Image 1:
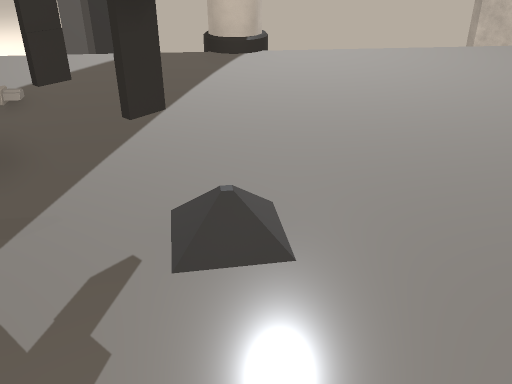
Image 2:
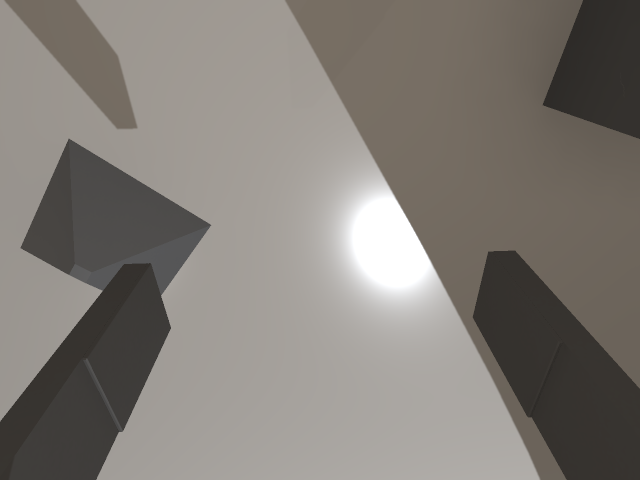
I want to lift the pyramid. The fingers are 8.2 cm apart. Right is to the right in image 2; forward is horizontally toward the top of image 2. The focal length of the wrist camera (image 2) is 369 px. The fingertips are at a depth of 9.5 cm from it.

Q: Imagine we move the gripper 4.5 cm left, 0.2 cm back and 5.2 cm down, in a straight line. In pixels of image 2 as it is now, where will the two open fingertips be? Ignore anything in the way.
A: (92, 215) and (308, 207)

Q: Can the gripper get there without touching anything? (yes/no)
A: no

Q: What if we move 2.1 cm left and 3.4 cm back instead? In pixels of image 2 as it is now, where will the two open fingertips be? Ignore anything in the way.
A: (115, 385) and (385, 376)

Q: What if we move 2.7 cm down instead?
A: (191, 243) and (446, 234)

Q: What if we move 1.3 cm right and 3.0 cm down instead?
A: (233, 238) and (483, 230)

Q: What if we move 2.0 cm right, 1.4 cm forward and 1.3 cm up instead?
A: (223, 280) and (614, 266)

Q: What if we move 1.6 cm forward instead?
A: (147, 245) and (493, 233)

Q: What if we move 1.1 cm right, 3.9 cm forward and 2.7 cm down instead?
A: (205, 118) and (511, 108)
